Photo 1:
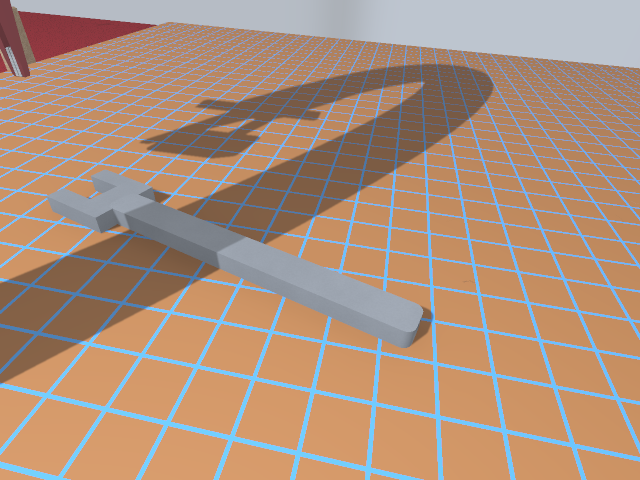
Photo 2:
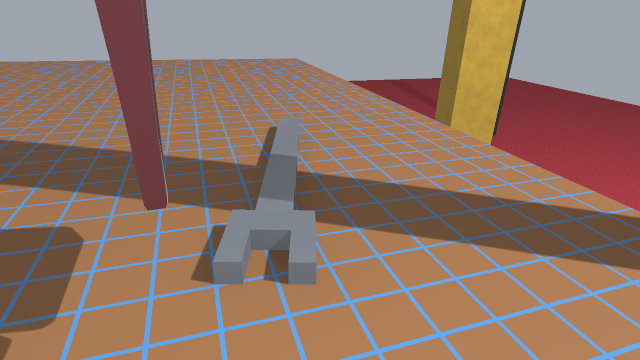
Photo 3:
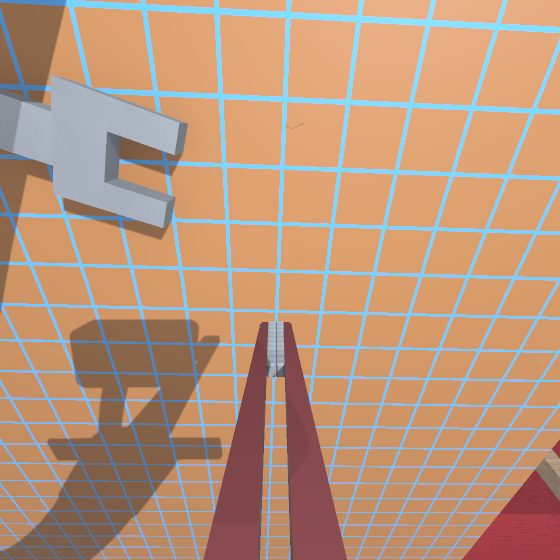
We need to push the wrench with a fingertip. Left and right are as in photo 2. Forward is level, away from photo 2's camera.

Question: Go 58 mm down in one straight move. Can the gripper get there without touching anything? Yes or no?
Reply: Yes
